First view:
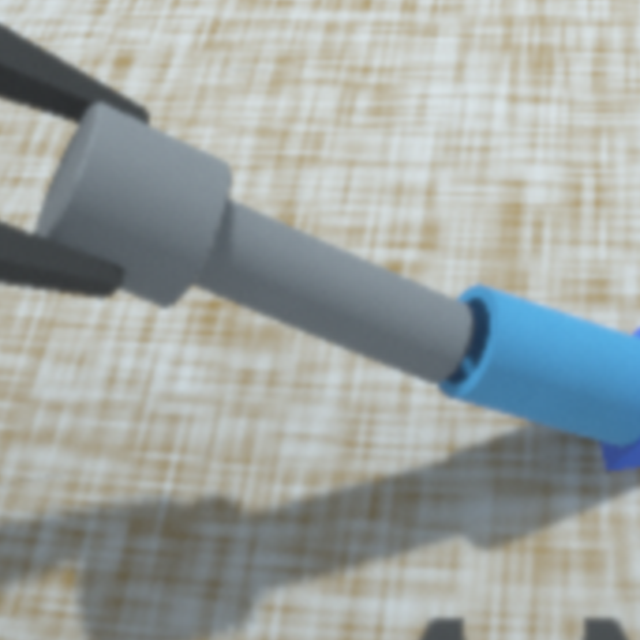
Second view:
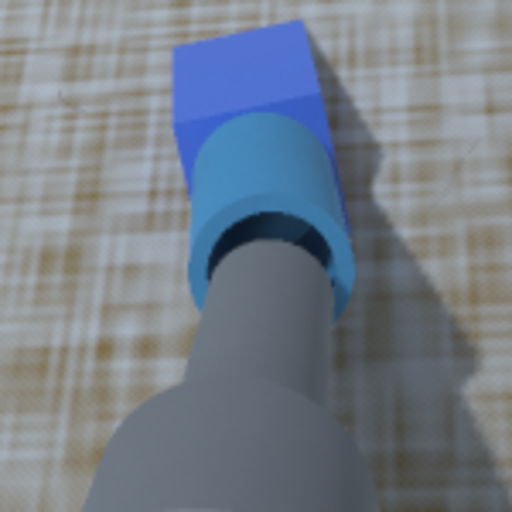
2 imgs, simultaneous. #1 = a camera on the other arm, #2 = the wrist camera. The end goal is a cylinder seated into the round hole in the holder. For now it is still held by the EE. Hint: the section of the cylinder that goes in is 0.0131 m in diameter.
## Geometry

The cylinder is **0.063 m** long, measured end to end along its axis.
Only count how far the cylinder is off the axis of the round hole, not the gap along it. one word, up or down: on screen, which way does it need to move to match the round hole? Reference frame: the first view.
up
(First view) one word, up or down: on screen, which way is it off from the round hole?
down
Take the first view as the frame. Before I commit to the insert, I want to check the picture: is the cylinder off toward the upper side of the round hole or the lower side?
It's off toward the lower side in the picture.
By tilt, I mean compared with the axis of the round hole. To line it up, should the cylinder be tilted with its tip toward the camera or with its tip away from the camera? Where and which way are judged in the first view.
Tilt it 3° with its tip away from the camera.
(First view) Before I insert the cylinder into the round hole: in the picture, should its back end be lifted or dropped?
Dropped
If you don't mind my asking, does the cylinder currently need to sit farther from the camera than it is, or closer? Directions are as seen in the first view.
closer
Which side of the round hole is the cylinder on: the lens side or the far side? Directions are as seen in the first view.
the far side
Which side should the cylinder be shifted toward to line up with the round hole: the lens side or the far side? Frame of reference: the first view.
the lens side
